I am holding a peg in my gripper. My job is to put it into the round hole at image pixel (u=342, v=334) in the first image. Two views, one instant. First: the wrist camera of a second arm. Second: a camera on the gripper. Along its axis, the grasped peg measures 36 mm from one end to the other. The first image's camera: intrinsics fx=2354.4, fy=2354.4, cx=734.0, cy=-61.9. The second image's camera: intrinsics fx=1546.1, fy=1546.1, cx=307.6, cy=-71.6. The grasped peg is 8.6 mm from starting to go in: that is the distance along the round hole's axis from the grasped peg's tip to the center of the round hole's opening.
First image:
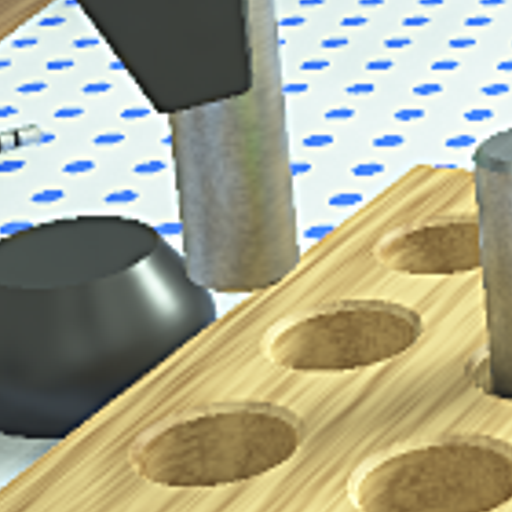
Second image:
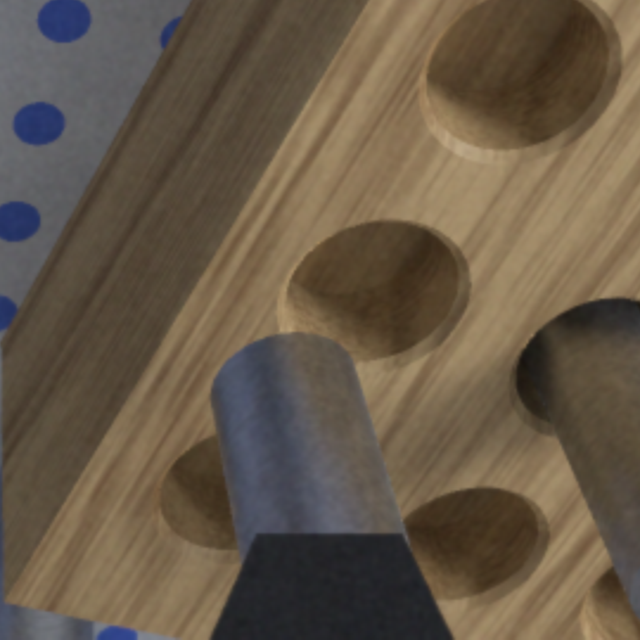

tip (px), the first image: (244, 272)
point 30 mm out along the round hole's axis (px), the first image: (316, 83)
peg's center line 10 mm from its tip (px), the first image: (235, 189)
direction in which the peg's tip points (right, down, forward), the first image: [0.03, 0.95, 0.32]
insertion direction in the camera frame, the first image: [0.05, 0.96, 0.29]
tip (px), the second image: (281, 379)
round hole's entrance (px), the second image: (374, 299)
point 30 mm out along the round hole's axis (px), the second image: (464, 570)
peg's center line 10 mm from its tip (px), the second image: (304, 472)
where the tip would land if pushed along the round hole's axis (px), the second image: (265, 310)
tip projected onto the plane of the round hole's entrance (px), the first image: (252, 342)
